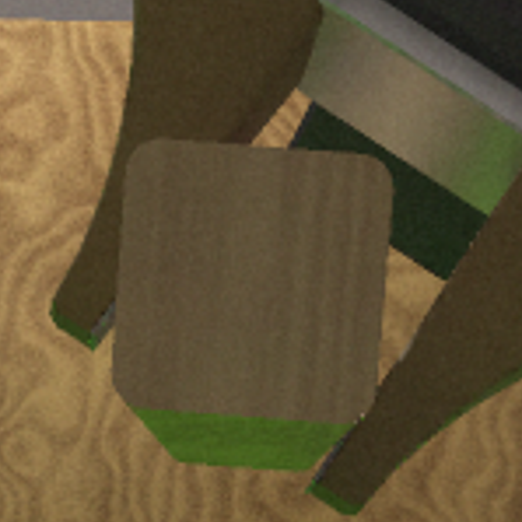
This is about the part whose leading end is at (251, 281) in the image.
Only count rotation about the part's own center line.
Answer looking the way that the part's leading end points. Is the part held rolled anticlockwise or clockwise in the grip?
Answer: clockwise

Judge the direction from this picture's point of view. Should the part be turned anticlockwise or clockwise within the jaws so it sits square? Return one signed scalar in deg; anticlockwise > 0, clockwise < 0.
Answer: -29
